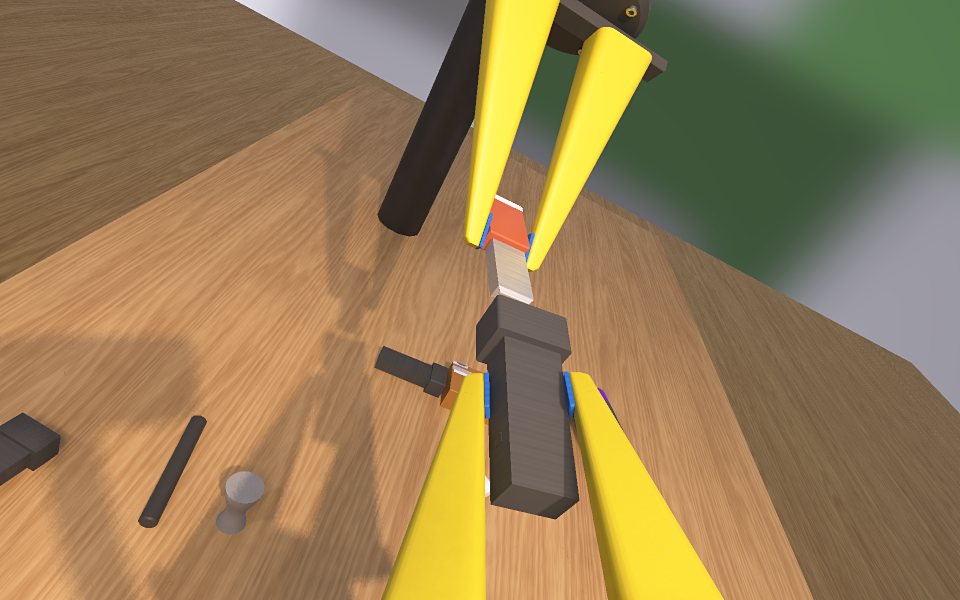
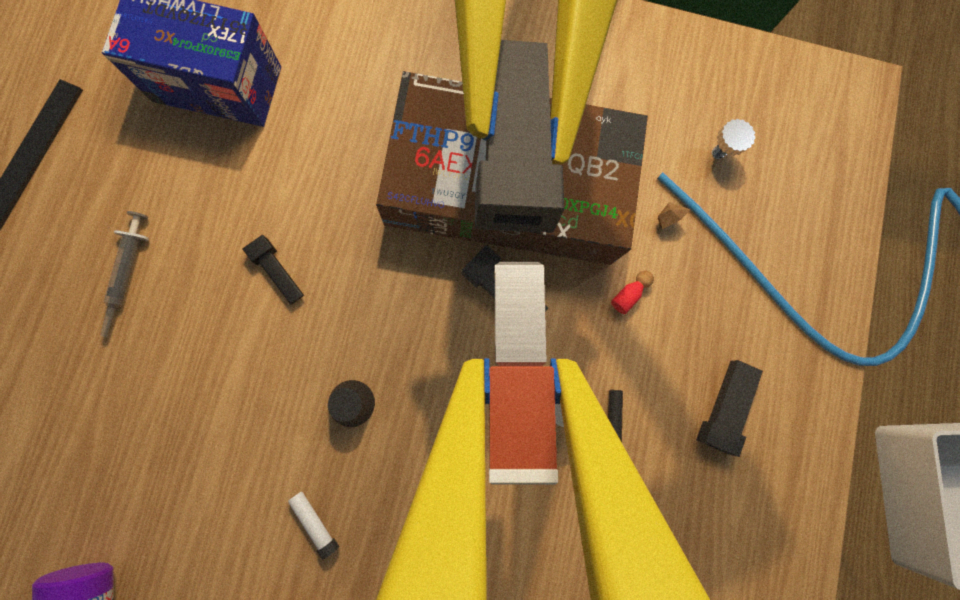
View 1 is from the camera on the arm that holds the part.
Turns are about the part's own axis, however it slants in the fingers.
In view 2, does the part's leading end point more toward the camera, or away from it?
Toward

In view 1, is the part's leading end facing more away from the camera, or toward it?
Away

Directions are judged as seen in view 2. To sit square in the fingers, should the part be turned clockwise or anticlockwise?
Clockwise

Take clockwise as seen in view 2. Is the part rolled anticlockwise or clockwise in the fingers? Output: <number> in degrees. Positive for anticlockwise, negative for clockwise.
27

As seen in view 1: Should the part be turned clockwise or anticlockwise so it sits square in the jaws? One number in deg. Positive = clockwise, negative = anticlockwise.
-27

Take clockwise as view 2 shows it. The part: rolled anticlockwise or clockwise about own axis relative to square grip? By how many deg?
27° anticlockwise
